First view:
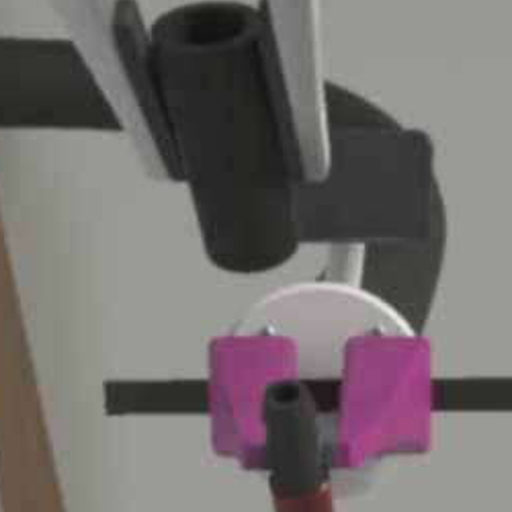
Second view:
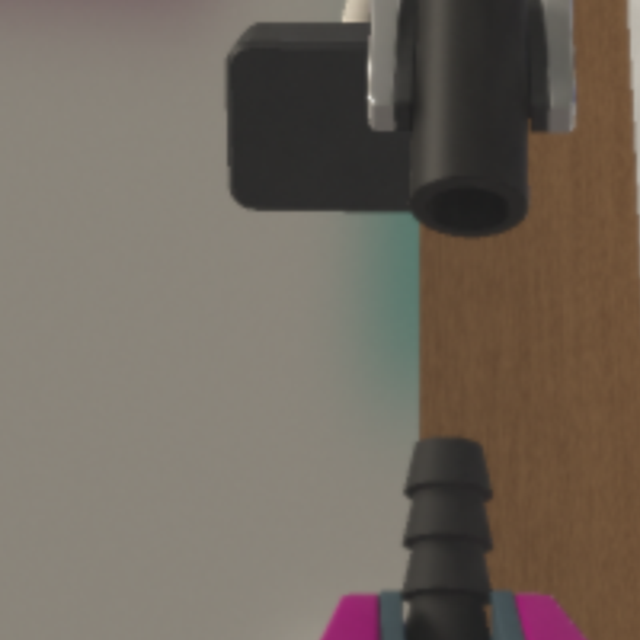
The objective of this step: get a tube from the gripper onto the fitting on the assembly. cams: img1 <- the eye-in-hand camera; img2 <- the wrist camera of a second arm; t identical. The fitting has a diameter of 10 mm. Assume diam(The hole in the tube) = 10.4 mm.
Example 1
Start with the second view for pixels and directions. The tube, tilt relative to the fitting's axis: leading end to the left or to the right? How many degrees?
left, 1°
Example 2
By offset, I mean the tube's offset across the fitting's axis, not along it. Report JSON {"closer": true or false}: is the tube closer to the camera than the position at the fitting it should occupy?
{"closer": true}
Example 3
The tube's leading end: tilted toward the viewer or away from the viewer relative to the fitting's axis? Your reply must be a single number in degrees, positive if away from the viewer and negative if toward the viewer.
-3
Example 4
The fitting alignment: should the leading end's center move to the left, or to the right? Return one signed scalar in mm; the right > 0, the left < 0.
-2.2
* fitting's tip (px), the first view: (285, 393)
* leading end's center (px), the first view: (253, 245)
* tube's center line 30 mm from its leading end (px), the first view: (214, 56)
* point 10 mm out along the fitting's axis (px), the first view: (278, 349)
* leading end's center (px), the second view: (468, 209)
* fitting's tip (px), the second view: (448, 447)
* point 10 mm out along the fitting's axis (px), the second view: (449, 362)
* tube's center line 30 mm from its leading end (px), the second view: (472, 16)
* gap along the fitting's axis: 28.1 mm
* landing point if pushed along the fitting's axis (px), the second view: (468, 437)
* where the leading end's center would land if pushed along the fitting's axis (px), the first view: (275, 379)
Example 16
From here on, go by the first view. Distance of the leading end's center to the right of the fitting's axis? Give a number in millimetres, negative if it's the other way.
-1.3
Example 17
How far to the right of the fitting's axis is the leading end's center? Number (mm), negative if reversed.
-1.3
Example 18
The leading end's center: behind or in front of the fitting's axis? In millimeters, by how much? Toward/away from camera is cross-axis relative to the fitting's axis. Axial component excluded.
behind, 4.0 mm
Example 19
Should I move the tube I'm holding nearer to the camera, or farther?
I should move it nearer.
